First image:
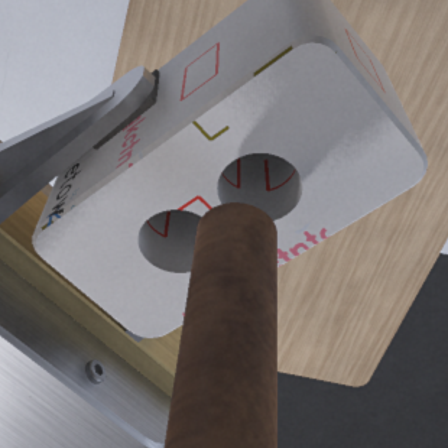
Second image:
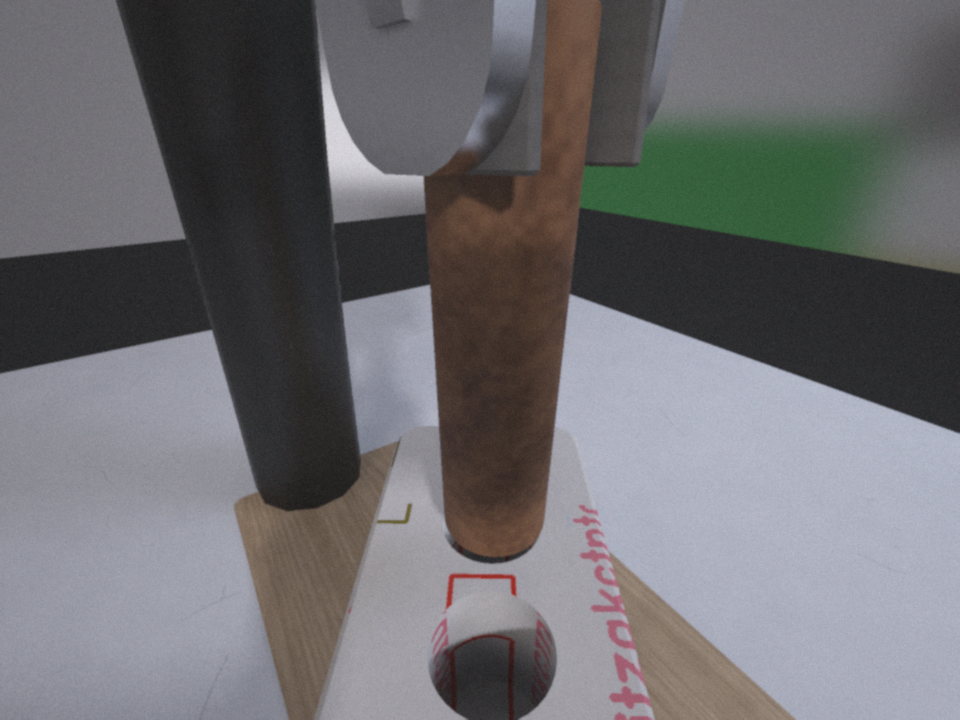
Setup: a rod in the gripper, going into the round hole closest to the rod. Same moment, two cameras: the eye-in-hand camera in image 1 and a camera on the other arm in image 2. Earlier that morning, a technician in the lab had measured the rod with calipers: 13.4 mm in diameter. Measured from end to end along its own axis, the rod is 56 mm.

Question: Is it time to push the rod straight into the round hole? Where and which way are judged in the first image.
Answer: No. Swing the rod's rear end 4 degrees to the right and 3 degrees toward the viewer, pivoting on its tip. Shift the rod 4 mm to the right and 3 mm toward the viewer. Then guide it straight in.

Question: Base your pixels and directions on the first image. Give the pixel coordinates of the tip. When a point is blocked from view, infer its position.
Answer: [237, 229]

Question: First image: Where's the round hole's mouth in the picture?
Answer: [259, 188]

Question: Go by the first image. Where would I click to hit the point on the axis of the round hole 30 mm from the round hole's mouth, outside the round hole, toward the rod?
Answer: [268, 321]

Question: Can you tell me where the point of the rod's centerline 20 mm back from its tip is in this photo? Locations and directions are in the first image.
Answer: [230, 326]

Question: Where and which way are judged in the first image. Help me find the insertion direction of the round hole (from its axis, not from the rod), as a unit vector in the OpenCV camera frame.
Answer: [0.04, -0.45, 0.89]

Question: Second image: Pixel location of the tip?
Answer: [494, 517]

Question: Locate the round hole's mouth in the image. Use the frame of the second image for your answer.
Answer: [491, 522]

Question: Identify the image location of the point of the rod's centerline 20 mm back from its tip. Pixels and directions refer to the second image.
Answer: [497, 398]

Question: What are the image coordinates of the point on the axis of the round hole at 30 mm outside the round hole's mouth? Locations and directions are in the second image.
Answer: [492, 344]

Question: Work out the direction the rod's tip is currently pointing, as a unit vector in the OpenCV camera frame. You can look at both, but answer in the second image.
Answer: [0.00, 0.85, 0.53]

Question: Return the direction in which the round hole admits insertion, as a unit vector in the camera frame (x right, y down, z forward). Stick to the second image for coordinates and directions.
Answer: [0.01, 0.89, 0.45]

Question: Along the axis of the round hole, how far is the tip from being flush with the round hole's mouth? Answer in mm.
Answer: 7 mm

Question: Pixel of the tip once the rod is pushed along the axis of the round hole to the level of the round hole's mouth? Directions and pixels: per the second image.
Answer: [493, 551]

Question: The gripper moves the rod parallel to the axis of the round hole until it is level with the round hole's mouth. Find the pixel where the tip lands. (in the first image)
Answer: [237, 205]
